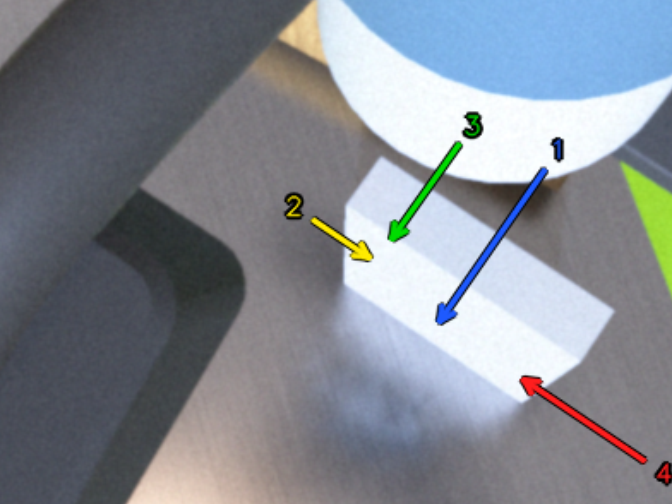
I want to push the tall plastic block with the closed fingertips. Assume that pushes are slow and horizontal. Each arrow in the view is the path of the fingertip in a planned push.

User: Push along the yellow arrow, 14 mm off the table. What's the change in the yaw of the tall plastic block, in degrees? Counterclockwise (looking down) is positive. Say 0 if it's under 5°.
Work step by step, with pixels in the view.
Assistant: The push goes from [313, 220] to [368, 257].
In the view, it goes mostly right.
The center of mass is at [460, 294]. Projected to the push's height, it's at [450, 312].
The push's line passes through the center of mass.
Pushing right, through the center of mass, slides it with almost no turn.
Answer: 0
